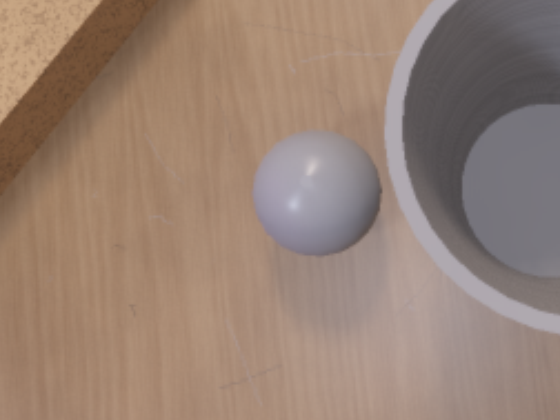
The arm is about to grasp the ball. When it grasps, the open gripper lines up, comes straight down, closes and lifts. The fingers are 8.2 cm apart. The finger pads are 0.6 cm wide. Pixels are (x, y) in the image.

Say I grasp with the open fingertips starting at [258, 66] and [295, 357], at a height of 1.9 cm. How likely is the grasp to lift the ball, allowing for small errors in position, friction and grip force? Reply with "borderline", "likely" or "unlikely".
borderline
